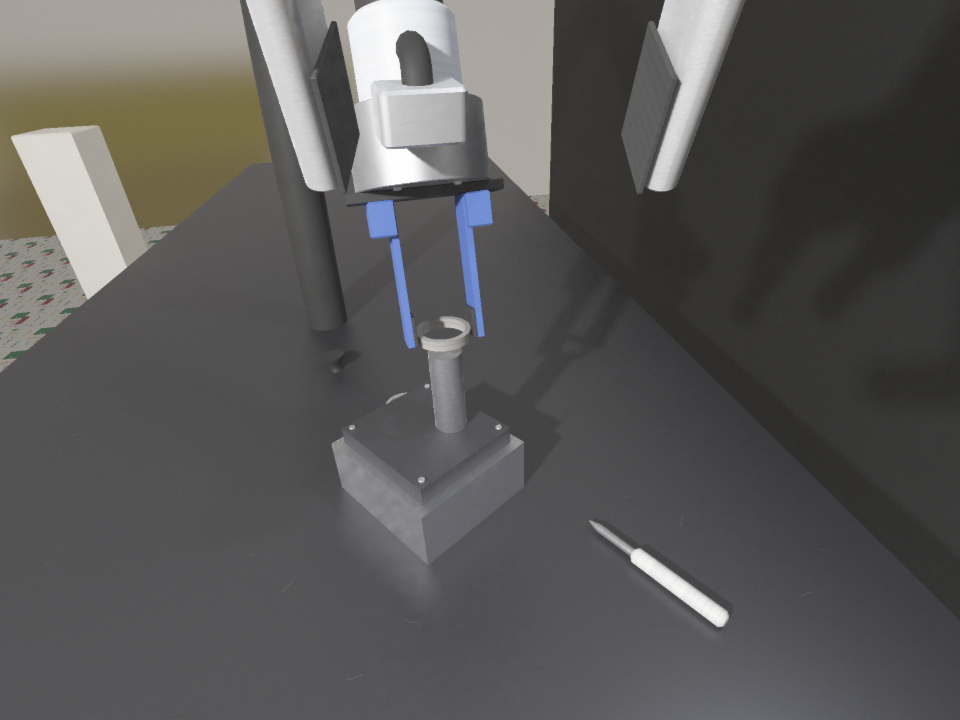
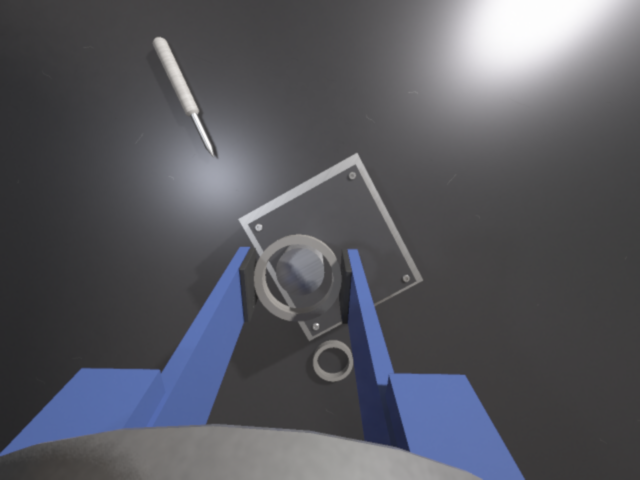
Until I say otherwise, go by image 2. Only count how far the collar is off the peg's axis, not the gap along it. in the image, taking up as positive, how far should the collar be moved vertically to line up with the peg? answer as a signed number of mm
-0.7 mm

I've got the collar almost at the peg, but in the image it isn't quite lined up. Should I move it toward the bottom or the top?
bottom
